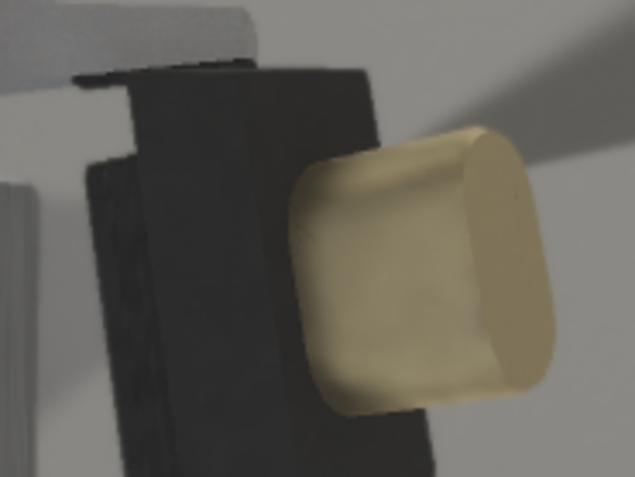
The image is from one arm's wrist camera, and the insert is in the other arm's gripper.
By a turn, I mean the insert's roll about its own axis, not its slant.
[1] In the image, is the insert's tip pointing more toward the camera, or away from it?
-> toward

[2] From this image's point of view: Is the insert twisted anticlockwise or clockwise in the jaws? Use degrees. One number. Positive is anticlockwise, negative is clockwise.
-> 10

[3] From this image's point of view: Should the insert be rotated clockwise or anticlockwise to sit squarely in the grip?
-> clockwise

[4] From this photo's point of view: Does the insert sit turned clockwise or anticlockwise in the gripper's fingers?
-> anticlockwise

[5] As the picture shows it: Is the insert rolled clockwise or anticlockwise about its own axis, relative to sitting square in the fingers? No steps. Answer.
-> anticlockwise
